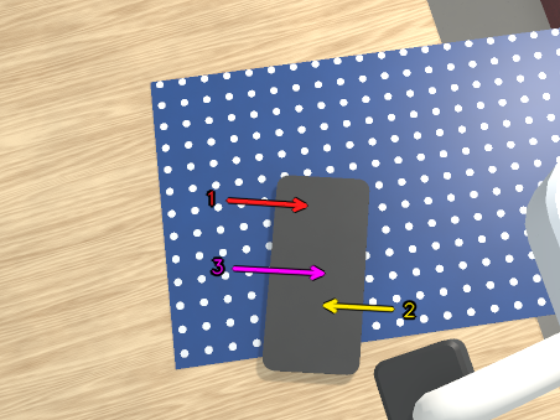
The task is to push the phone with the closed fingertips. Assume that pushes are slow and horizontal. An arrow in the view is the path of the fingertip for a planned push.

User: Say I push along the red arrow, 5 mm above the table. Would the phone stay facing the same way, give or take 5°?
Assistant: No
